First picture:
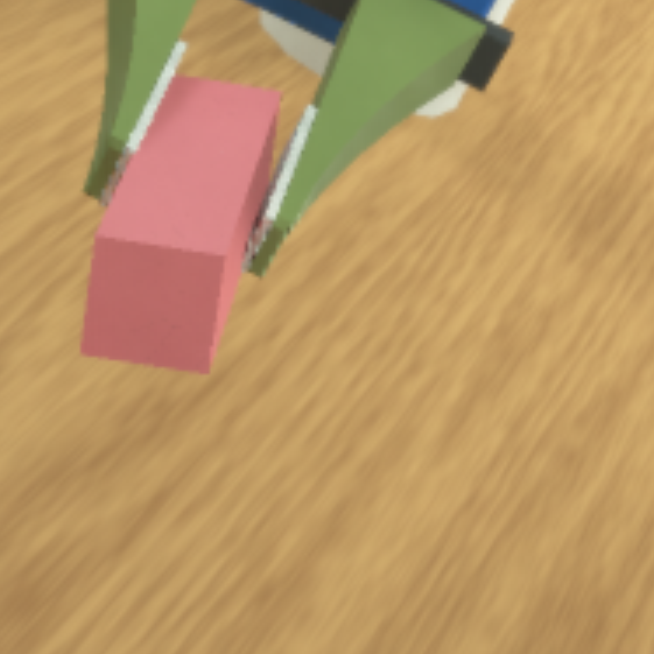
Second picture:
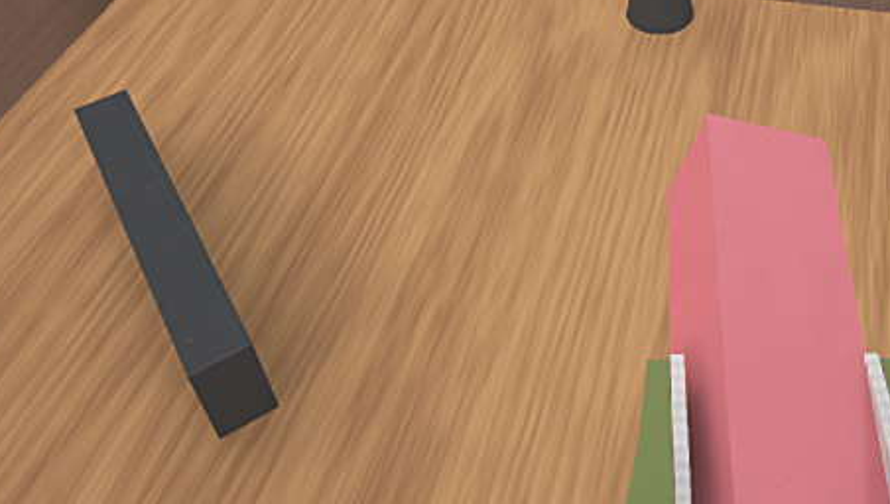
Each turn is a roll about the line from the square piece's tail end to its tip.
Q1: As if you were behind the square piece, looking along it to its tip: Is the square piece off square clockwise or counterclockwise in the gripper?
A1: clockwise
